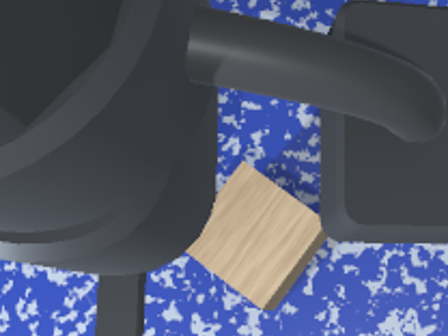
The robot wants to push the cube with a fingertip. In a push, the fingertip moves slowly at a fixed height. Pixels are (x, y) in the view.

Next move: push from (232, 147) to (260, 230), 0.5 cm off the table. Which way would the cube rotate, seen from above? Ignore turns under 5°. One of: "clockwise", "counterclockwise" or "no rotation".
clockwise
